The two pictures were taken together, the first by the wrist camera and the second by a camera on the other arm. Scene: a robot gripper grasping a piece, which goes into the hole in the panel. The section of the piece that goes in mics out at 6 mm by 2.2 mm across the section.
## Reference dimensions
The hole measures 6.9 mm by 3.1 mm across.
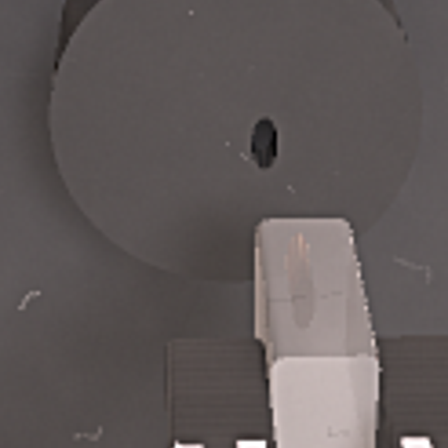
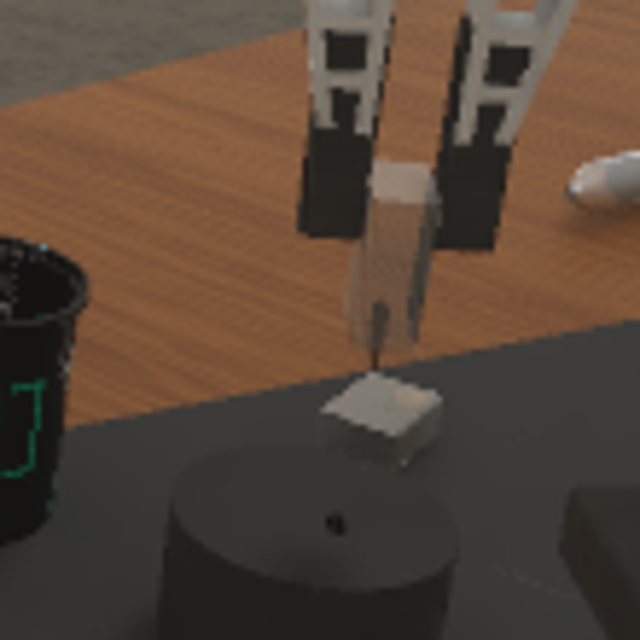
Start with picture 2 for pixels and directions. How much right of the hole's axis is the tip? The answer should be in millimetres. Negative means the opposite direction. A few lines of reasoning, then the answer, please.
Tip at [372, 359], hole at [336, 524]
Gap along the axis ≈ 27.7 mm
Pushed straight in, it lands at [347, 523]
Its miss has a component of 9.9 px right
Scale that way ≈ 6.8 px/mm
Offset = 9.9 / 6.8 = 1.5 mm
Answer: 1.5
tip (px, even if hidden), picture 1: [296, 257]
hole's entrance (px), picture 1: [264, 143]
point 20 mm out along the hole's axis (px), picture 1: [276, 225]
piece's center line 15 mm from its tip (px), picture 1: [309, 342]
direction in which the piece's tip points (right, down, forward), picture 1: [0.00, -0.45, 0.89]
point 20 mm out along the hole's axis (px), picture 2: [355, 407]
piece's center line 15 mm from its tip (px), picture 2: [388, 266]
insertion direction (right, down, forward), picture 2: [-0.05, 0.93, 0.37]
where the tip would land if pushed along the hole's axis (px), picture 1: [277, 139]
